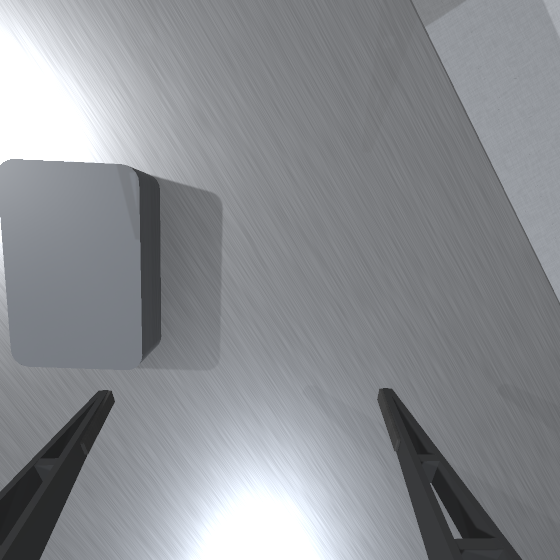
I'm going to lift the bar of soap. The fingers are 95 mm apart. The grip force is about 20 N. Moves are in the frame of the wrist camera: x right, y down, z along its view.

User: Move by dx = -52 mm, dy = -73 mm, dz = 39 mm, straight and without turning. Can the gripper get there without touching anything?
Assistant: No
